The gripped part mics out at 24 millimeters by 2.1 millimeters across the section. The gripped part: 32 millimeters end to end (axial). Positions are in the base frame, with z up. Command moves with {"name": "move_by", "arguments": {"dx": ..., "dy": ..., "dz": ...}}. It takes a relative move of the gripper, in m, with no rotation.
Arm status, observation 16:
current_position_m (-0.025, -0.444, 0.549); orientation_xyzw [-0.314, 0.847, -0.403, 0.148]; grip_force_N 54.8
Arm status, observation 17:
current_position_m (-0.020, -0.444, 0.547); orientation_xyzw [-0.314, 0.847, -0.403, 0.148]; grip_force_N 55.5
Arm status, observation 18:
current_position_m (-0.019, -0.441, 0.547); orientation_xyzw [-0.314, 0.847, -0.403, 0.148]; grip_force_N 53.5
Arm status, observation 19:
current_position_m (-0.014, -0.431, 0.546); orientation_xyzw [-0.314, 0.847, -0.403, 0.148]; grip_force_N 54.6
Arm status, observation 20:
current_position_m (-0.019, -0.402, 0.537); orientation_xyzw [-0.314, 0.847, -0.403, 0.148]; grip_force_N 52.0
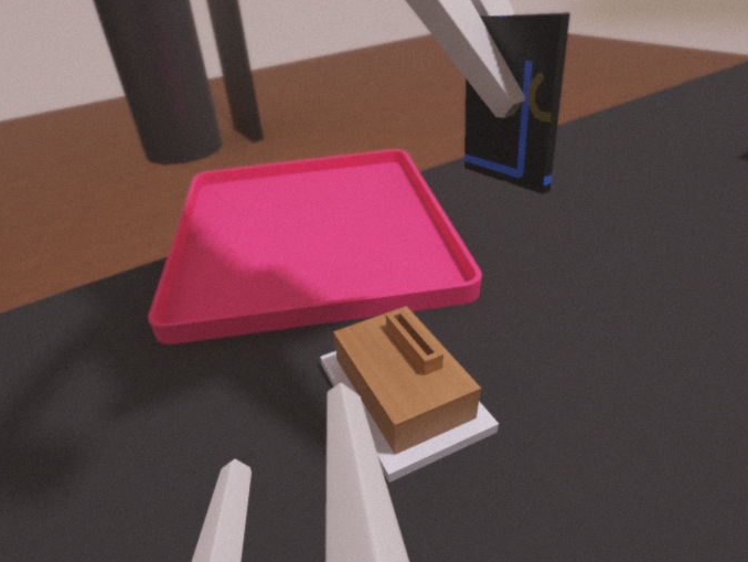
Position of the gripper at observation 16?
(-0.025, -0.444, 0.549)
